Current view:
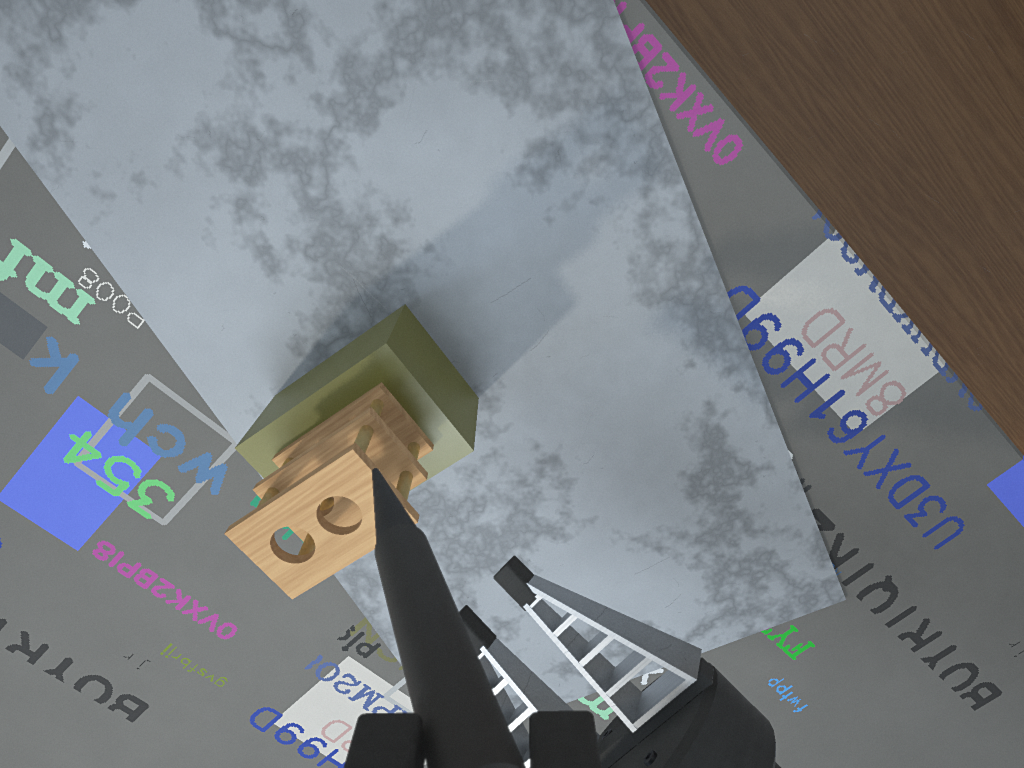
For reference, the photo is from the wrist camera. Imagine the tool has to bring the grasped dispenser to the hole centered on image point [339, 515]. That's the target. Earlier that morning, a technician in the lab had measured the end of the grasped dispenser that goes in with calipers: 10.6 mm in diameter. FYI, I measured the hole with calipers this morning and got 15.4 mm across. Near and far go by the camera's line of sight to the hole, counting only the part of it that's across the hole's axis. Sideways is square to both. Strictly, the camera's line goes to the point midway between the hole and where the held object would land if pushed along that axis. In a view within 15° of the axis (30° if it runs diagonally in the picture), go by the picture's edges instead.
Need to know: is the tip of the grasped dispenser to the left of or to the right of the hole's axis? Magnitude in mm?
Right, 5.6 mm
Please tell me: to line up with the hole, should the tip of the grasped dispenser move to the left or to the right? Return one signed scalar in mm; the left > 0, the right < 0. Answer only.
5.6
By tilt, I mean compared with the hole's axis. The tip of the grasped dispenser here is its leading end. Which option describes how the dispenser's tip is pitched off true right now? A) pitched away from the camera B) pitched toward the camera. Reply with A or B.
A
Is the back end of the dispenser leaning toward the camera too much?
Yes
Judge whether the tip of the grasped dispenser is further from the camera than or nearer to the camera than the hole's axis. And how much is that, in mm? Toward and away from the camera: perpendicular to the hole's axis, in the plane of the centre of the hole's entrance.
Nearer, 35.4 mm
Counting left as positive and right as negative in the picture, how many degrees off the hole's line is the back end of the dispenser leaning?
-11.6°
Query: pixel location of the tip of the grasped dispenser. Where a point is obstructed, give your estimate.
[375, 471]
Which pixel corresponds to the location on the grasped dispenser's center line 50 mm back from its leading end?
[400, 545]
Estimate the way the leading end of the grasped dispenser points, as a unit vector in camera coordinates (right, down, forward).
[-0.30, -0.21, 0.93]
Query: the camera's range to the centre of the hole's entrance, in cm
24.3 cm
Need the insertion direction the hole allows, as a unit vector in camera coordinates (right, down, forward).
[-0.01, -0.39, 0.92]
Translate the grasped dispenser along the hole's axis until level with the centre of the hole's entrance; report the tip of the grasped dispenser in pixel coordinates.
[388, 434]
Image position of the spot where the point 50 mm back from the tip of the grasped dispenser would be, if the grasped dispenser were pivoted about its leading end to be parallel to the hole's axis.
[335, 586]
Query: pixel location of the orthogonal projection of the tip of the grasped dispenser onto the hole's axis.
[322, 558]
